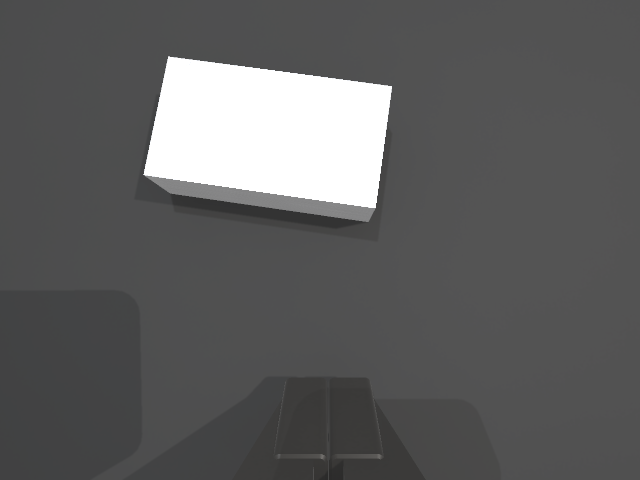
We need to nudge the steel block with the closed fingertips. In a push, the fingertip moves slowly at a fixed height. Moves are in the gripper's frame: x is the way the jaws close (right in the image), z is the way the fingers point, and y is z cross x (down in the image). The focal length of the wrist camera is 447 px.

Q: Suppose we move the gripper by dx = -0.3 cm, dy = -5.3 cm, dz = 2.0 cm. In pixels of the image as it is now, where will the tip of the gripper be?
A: (314, 156)

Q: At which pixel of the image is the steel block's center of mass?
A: (273, 143)

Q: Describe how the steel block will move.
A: It slides, and turns counterclockwise by about 20° (seen from above).
